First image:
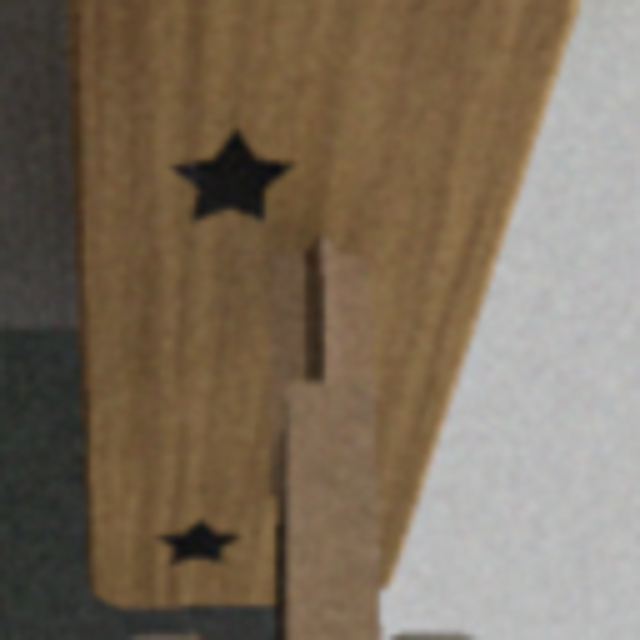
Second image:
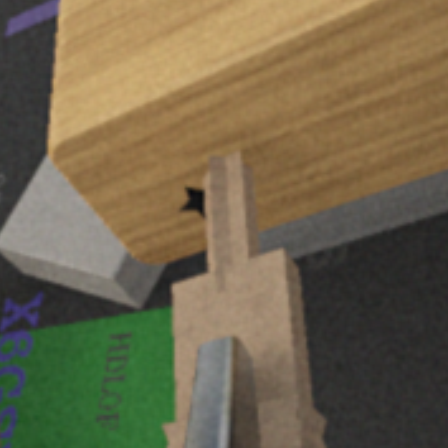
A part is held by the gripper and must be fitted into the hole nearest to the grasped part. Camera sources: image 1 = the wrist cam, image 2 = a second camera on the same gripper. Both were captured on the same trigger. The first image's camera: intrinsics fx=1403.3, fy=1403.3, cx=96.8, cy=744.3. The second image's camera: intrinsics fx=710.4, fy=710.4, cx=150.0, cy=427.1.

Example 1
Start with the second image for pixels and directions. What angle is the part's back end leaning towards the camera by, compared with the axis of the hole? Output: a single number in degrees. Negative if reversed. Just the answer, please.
-4
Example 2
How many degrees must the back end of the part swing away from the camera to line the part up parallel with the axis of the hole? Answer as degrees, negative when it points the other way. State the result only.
-4
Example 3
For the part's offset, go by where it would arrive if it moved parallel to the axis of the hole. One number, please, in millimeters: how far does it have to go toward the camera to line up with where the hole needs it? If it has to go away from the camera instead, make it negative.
-7.4 mm
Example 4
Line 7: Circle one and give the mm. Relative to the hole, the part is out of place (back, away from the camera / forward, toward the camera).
Forward, toward the camera, 7.4 mm
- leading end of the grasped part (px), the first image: (319, 268)
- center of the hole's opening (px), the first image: (232, 181)
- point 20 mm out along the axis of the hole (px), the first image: (251, 448)
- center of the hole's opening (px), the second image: (204, 201)
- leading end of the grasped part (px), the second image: (227, 166)
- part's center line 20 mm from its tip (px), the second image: (236, 311)
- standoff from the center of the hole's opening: 1.7 mm
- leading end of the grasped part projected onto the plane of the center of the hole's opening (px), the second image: (226, 156)
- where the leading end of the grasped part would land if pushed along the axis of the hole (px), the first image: (317, 248)
